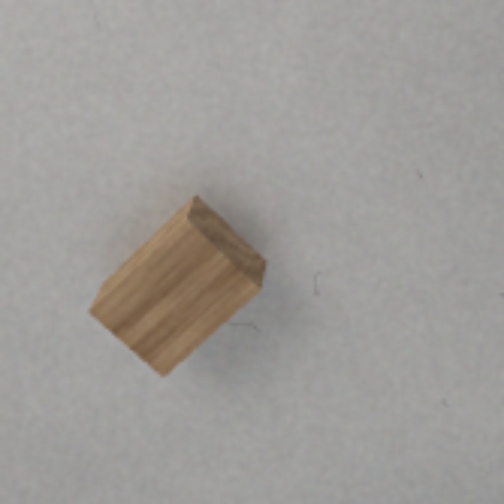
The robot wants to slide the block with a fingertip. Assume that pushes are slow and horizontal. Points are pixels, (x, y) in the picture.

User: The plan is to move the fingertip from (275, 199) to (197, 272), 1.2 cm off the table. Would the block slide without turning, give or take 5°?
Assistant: Yes
